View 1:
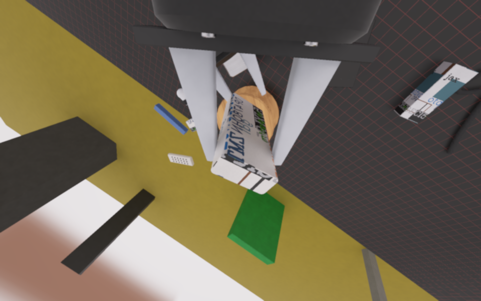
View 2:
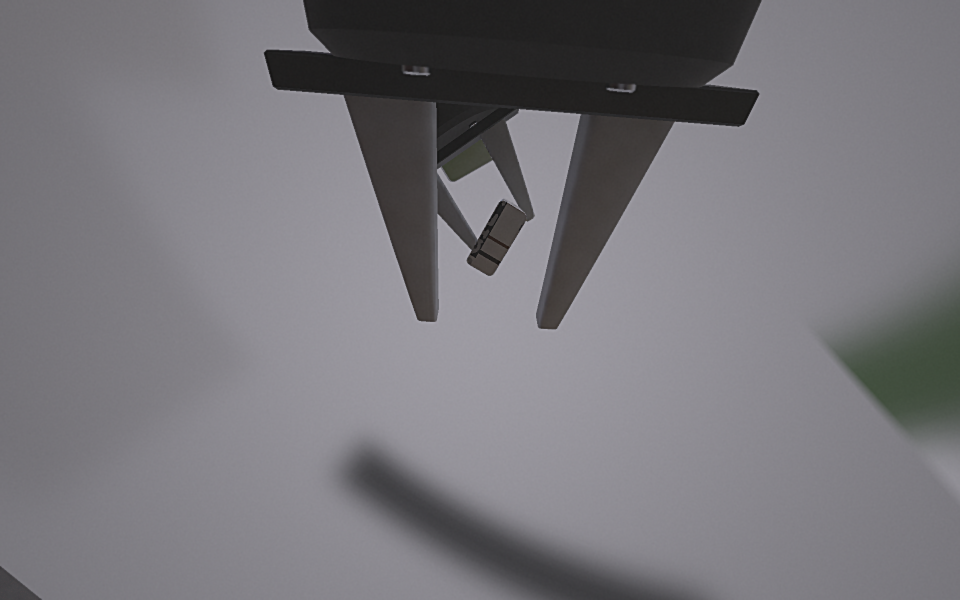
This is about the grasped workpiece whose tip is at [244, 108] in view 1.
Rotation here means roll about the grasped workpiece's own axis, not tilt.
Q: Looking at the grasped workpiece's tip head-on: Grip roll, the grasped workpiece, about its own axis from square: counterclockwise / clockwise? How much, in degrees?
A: 28.7 deg counterclockwise
